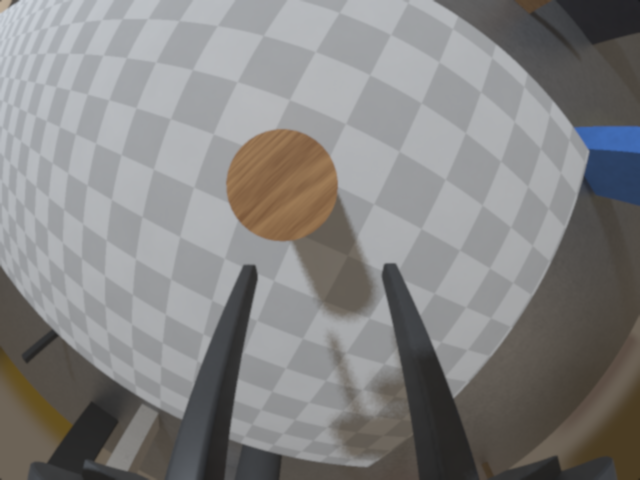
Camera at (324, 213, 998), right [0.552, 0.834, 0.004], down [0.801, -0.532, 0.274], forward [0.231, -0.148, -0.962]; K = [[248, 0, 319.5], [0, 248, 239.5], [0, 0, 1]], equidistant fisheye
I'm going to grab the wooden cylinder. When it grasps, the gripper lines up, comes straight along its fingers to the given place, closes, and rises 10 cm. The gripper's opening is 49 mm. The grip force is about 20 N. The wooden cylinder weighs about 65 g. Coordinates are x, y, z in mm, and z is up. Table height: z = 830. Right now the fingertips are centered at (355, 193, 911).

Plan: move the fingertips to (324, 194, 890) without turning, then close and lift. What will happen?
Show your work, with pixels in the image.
Open fingertips: (230, 198) and (338, 195)
Their height above the table: 60 mm
Way in: clear.
The fingers overlap it by 20 mm from their tips.
Width at the pads: 41 mm
Once gripped, the pads press on it about 10° from head-on.
Weight: about 65 g
Center of mass: (291, 181)
The pads can hold that.
Answer: It's held firmly, and lifts cleanly.

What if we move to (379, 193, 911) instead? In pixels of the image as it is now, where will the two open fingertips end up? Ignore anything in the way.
(292, 315) and (407, 311)

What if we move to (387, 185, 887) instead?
(294, 308) and (387, 306)

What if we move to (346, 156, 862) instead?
(221, 258) and (300, 258)

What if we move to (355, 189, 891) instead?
(261, 258) and (365, 257)

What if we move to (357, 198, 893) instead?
(278, 253) and (385, 252)

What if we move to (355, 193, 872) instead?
(273, 242) and (365, 242)

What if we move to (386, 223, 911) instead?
(364, 292) and (468, 285)
